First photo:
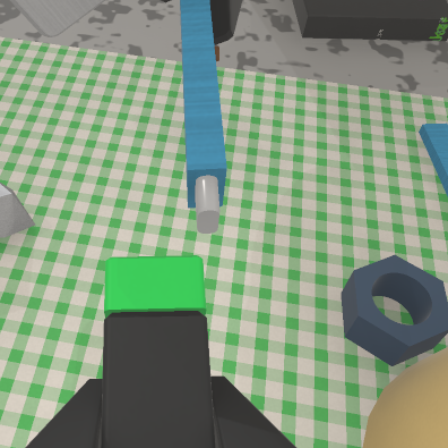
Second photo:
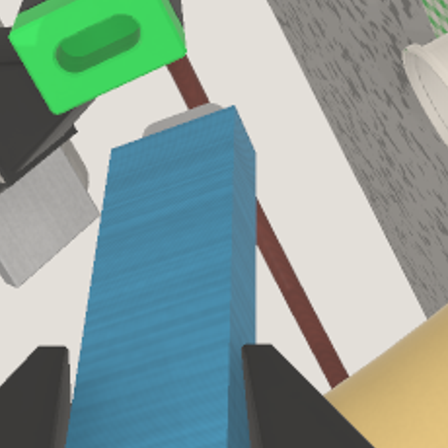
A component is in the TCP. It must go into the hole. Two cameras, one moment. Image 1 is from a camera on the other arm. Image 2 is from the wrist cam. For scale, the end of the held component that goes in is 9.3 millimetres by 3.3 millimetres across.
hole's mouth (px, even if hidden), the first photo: (154, 283)
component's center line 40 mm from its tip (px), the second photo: (164, 396)
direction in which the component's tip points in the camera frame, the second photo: [0.08, -0.39, 0.92]
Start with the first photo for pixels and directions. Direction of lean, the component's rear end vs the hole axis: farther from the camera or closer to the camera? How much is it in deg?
closer, 4°
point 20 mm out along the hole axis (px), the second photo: (88, 118)
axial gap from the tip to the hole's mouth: 12.0 mm
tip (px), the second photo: (185, 125)
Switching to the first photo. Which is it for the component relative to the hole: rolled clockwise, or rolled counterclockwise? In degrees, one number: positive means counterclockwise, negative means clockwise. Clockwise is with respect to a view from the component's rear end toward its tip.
-3
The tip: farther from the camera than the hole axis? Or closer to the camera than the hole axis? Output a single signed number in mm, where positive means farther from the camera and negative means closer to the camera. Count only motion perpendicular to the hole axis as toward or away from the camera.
7.0
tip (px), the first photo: (208, 222)
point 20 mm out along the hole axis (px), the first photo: (151, 154)
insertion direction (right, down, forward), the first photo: [0.02, 0.87, -0.49]
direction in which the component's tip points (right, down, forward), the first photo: [0.02, 0.91, -0.42]
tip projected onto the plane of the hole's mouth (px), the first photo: (213, 299)
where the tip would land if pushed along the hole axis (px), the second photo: (181, 81)
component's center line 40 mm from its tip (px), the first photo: (194, 16)
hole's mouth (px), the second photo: (97, 45)
